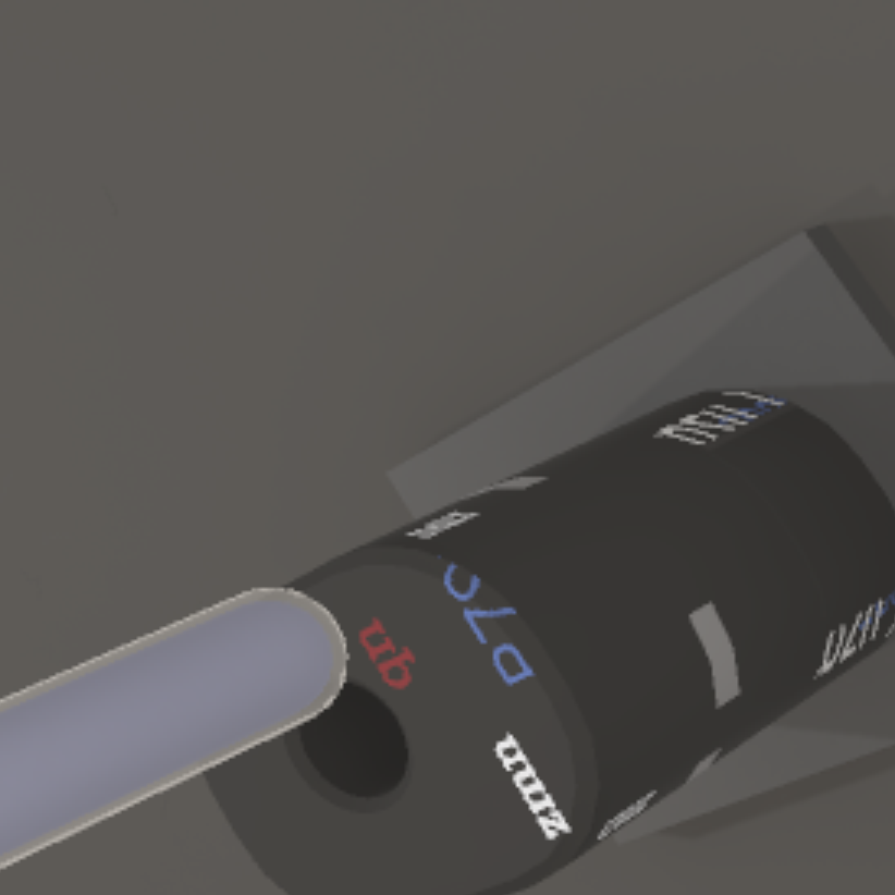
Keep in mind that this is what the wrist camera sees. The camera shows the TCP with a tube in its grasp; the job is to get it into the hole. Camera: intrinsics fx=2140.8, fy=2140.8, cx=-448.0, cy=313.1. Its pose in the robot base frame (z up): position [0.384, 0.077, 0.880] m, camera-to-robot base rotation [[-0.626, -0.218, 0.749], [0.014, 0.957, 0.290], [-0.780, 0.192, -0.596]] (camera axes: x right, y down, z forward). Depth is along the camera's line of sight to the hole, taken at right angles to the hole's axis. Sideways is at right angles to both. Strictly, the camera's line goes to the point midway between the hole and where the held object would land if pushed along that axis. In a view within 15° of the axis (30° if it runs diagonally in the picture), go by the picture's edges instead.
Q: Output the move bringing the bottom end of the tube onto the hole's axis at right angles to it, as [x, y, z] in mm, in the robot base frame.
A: [9.8, 19.5, 0.0]
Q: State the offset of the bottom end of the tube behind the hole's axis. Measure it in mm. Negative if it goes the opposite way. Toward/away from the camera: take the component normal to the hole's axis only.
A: -20.6
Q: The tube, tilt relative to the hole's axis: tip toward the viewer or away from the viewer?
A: Toward
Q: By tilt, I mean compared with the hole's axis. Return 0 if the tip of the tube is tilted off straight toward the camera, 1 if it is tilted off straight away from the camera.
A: 0
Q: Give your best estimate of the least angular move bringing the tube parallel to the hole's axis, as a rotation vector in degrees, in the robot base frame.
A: [6, -9, 0]
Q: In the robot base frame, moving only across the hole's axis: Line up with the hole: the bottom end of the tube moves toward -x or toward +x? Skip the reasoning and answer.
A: +x
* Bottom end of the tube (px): (322, 634)
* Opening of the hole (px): (345, 743)
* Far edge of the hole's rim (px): (303, 764)
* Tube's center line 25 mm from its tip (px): (28, 769)
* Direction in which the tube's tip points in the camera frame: [0.86, -0.26, 0.43]
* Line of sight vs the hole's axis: 39 degrees
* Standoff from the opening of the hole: 21.9 mm
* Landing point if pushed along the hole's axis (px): (495, 548)
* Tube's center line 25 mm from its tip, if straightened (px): (79, 754)
